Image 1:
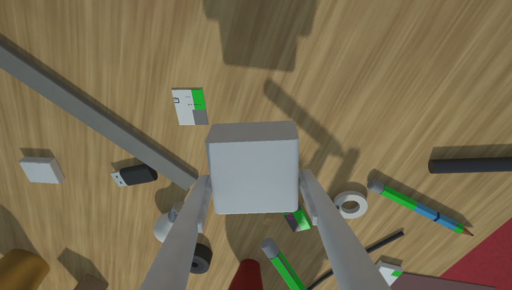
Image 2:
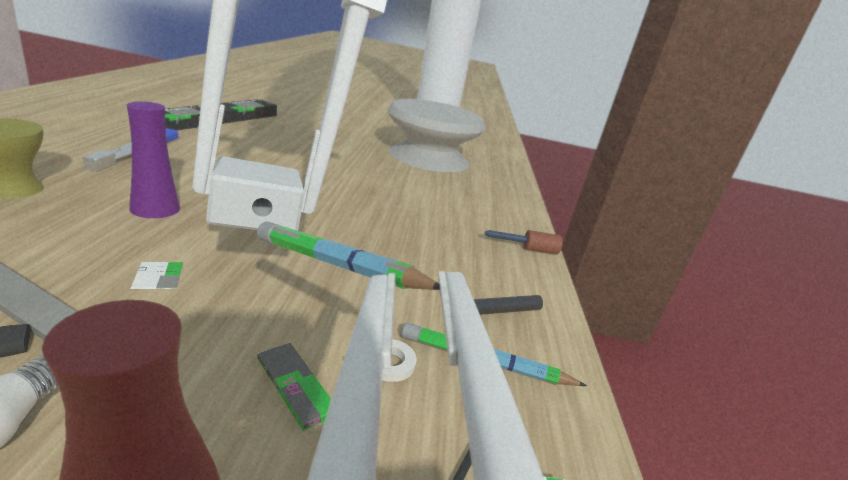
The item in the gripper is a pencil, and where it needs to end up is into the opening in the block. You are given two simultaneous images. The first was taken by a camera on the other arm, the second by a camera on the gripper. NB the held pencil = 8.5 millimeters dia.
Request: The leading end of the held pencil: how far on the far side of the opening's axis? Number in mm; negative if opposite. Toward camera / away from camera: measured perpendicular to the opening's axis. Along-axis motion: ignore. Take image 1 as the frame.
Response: 0.7

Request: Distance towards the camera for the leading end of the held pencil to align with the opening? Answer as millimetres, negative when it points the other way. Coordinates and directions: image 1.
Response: 0.7

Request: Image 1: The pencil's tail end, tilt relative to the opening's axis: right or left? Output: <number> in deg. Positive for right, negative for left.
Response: 30

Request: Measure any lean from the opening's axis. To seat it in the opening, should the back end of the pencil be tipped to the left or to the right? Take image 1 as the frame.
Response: left

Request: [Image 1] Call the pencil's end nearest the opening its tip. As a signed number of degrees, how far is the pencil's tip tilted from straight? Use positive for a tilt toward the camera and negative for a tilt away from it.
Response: -14°

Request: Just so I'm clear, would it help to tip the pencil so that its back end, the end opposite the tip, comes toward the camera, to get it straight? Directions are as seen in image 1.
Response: No

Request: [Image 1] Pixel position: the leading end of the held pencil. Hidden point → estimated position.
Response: (265, 241)

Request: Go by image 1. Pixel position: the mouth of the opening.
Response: (261, 201)

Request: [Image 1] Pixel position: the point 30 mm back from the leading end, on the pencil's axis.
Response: (292, 279)

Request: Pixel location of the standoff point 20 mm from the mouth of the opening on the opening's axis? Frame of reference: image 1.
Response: (263, 229)

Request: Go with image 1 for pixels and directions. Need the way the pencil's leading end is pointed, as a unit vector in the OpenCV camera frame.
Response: [-0.54, -0.83, -0.16]

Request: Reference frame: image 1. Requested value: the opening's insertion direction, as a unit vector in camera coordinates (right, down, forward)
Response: [-0.05, -0.90, -0.43]

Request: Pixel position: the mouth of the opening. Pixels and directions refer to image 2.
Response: (262, 207)

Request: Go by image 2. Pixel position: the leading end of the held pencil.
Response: (264, 230)

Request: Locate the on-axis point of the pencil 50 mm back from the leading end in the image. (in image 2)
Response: (340, 255)

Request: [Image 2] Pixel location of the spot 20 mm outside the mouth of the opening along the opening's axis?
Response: (262, 221)

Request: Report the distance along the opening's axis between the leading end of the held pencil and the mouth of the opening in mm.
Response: 29.6 mm

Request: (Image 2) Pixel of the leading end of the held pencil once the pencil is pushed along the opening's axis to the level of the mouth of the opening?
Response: (264, 209)

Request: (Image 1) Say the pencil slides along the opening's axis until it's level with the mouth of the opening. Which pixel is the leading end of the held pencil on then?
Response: (263, 200)
